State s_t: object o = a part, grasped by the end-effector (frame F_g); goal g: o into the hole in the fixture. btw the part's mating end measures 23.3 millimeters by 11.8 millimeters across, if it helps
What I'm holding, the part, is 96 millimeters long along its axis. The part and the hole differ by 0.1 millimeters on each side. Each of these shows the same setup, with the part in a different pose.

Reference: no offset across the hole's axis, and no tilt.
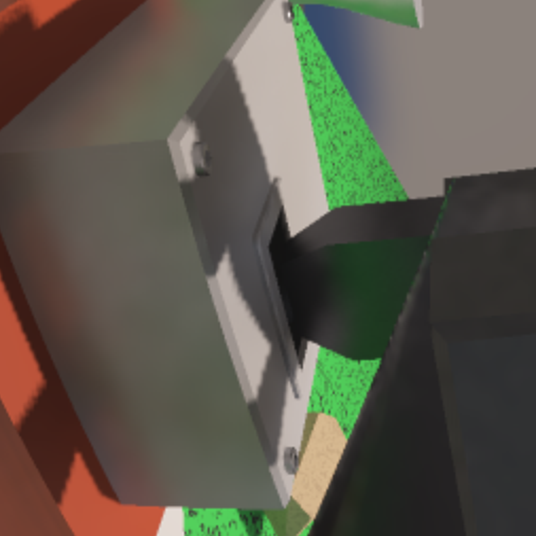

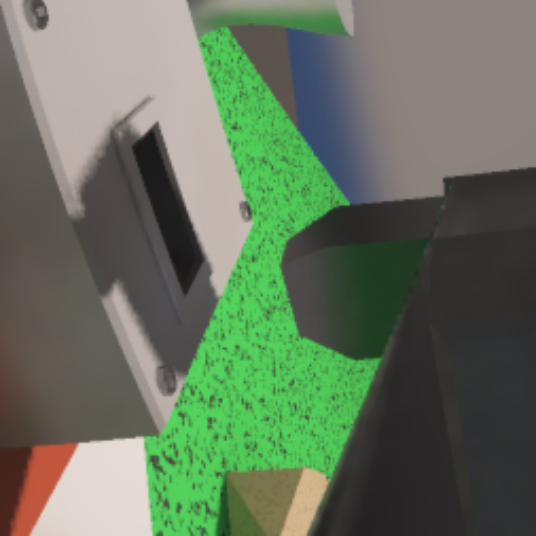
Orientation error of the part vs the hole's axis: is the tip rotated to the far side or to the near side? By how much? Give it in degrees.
0 degrees

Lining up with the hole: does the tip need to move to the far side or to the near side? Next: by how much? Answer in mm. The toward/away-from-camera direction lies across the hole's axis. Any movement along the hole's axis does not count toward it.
near side, 11.4 mm

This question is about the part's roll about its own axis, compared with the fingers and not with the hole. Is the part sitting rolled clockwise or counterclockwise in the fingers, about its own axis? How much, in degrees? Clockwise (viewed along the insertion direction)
counterclockwise, 2 degrees

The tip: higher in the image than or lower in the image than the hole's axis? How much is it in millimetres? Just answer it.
lower, 16.5 mm

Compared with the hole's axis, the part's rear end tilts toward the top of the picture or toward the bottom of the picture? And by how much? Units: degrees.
down, 7 degrees
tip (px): (292, 288)

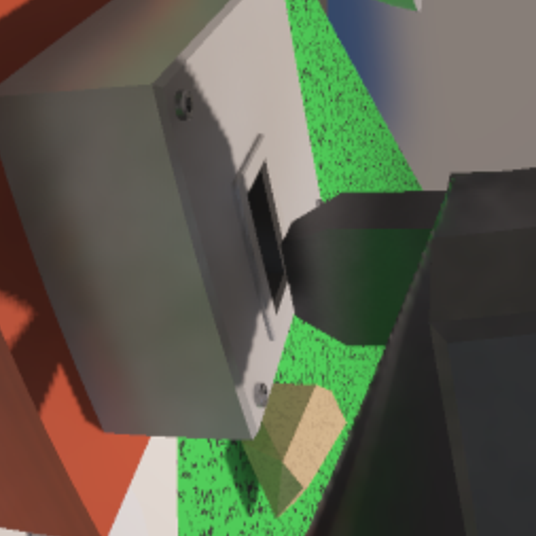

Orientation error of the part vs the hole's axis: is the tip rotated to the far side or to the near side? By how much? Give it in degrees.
far side, 2 degrees

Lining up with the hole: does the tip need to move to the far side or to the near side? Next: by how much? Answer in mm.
far side, 8.1 mm

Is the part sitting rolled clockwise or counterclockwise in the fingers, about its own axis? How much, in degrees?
0 degrees

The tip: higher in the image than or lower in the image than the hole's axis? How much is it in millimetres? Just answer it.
lower, 5.8 mm

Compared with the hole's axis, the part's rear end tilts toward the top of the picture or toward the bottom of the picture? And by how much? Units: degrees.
down, 3 degrees
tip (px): (293, 269)

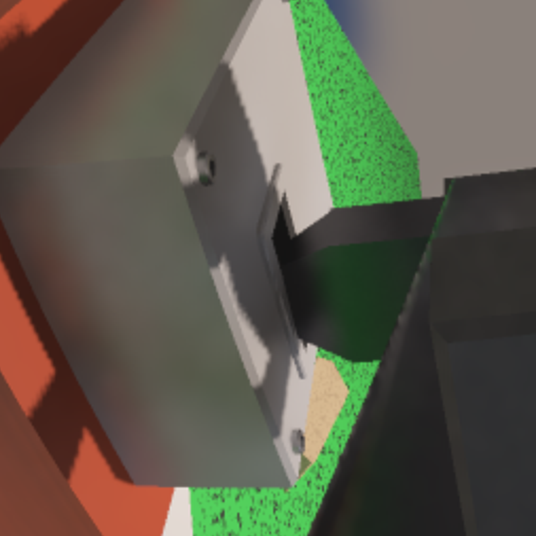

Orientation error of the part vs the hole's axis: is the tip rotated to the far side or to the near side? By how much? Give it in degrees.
near side, 2 degrees

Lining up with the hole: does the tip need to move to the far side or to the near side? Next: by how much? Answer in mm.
far side, 4.4 mm

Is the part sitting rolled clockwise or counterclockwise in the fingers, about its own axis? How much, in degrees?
0 degrees

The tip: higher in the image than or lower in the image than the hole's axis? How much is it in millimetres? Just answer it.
lower, 3.0 mm

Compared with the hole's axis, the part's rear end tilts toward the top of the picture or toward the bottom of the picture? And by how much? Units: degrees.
up, 1 degree
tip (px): (291, 290)
